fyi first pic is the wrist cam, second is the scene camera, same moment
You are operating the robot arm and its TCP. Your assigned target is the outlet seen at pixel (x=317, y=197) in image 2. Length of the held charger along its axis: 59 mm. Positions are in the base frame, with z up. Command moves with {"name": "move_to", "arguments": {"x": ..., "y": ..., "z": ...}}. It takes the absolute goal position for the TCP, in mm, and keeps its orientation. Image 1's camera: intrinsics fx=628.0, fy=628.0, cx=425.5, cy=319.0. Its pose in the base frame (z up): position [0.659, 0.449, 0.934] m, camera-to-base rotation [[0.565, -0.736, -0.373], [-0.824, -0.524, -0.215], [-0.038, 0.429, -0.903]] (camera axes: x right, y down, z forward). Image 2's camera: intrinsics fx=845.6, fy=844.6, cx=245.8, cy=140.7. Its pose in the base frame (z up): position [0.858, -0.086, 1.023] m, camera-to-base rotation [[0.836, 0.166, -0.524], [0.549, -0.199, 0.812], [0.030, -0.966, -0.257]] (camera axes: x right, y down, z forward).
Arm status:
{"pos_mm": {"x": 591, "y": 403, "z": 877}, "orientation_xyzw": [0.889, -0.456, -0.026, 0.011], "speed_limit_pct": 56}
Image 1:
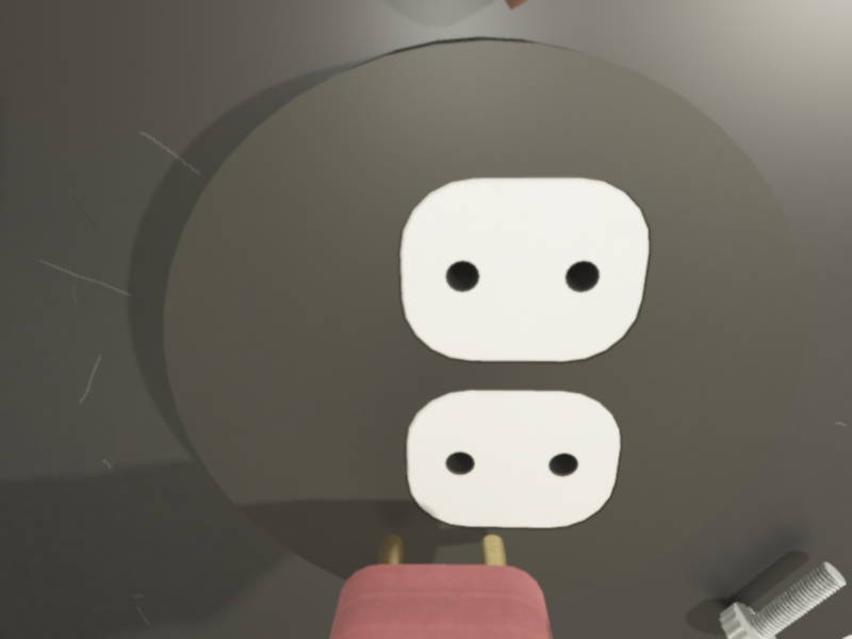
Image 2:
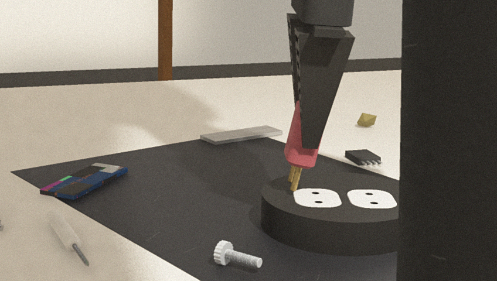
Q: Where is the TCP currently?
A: {"x": 591, "y": 403, "z": 877}
